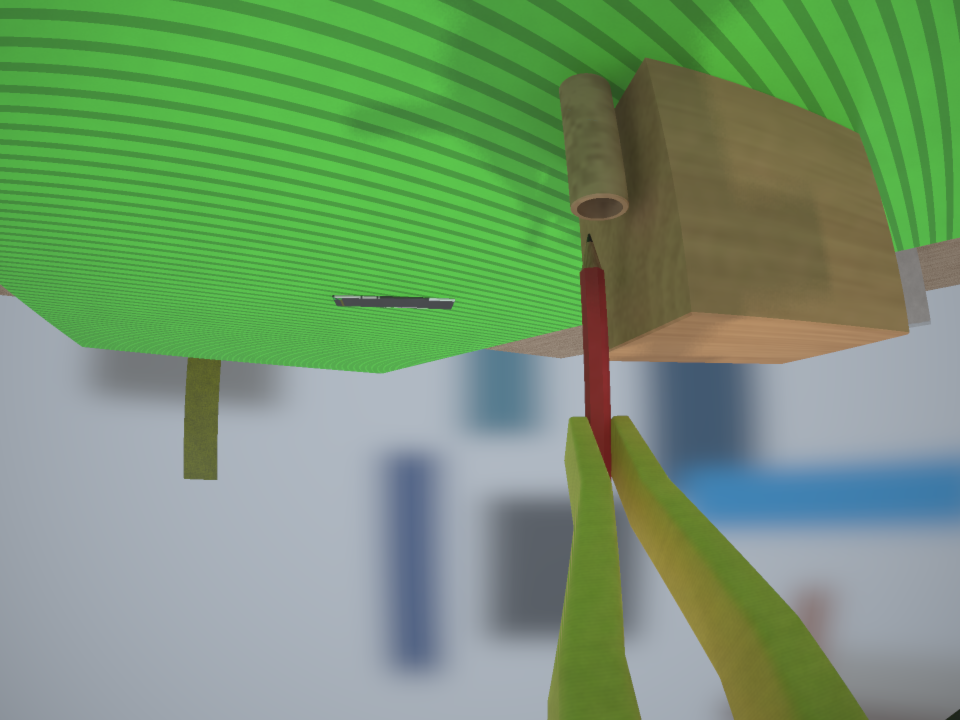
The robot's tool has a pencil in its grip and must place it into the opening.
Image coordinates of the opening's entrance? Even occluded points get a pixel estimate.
(599, 208)

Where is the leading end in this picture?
(588, 234)

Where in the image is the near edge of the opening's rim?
(599, 197)

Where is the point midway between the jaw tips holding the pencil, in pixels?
(596, 440)

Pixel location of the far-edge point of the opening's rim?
(600, 218)

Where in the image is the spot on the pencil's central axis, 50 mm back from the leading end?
(597, 400)

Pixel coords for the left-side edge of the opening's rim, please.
(576, 210)

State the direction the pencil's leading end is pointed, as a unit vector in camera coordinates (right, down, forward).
[0.00, -0.99, 0.15]

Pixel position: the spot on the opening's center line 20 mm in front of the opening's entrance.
(606, 276)

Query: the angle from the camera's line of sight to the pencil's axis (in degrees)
66°

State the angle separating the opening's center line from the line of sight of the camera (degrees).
63°

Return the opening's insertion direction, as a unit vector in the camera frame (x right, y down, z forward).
[0.00, -0.99, 0.15]

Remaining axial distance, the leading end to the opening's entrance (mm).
1.2 mm

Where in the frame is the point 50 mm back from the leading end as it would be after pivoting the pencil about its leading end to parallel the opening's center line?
(597, 400)

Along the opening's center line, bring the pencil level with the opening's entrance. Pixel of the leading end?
(588, 230)

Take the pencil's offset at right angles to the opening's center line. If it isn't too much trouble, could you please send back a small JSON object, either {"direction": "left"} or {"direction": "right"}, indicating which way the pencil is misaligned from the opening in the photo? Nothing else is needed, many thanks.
{"direction": "left"}

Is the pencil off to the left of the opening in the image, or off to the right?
It's off to the left.

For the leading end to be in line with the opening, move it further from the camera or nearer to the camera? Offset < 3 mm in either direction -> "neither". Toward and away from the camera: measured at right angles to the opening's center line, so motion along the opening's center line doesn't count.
Nearer

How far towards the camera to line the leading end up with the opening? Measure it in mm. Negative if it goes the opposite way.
14.4

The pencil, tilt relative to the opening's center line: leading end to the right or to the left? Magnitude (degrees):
0°

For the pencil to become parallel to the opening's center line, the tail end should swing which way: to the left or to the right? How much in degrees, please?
0°

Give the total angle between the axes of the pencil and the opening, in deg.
0°
